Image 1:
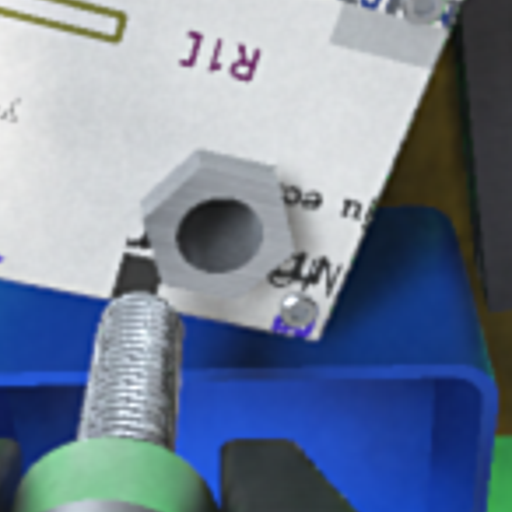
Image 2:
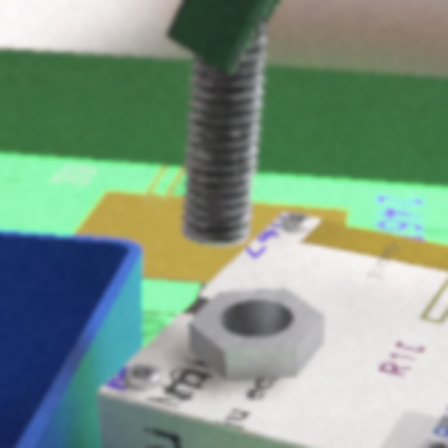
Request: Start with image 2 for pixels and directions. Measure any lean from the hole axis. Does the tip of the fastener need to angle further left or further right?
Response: Further right

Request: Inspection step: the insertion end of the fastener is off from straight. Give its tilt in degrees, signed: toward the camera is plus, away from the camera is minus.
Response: 5.1°

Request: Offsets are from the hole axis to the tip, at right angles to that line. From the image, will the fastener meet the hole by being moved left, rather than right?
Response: No

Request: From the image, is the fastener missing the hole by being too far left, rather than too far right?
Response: Yes

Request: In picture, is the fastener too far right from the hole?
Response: No

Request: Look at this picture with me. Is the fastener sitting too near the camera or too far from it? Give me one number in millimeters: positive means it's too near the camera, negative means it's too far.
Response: -13.2 mm

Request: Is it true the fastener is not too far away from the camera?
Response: No
